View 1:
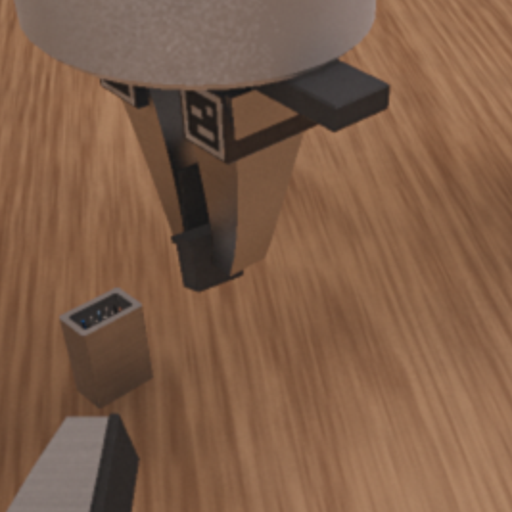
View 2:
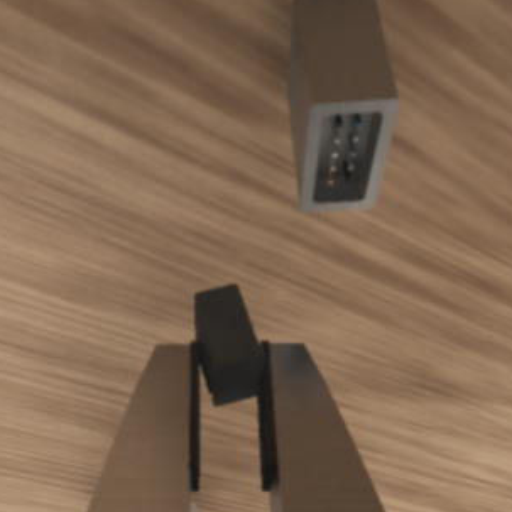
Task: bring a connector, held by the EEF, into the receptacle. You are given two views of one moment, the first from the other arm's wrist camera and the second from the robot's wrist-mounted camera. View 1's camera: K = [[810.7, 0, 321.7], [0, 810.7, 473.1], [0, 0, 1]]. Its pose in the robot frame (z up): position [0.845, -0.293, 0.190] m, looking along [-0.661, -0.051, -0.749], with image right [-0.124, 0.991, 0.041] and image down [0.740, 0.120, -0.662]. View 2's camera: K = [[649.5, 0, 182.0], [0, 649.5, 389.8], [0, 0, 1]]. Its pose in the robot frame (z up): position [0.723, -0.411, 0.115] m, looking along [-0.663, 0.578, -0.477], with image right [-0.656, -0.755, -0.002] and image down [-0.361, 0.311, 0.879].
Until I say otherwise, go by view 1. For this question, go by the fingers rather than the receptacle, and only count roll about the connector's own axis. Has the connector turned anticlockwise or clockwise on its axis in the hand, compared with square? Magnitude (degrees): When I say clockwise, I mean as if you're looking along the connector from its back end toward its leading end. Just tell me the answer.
1° clockwise
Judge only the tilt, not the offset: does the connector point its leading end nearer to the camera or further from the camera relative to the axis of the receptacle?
nearer
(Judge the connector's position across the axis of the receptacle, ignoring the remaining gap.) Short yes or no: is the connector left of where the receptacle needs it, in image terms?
No
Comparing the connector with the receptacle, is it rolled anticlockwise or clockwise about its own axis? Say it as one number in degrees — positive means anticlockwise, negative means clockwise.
-3
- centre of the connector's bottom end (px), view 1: [213, 281]
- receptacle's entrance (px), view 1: [100, 310]
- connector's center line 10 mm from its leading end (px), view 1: [209, 249]
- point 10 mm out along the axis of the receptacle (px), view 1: [95, 284]
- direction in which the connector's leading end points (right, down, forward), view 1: [0.08, 0.83, 0.56]
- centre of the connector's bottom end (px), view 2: [214, 311]
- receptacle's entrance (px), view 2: [345, 161]
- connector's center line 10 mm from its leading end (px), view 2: [229, 354]
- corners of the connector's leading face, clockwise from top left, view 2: [193, 292], [237, 281], [233, 328], [194, 337]
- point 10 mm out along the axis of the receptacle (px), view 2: [352, 206]
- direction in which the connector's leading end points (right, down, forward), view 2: [-0.26, -0.88, 0.39]
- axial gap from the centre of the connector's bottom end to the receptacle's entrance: 0.009 m
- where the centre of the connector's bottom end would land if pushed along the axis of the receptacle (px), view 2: [213, 273]
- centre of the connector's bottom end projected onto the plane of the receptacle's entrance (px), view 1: [215, 306]
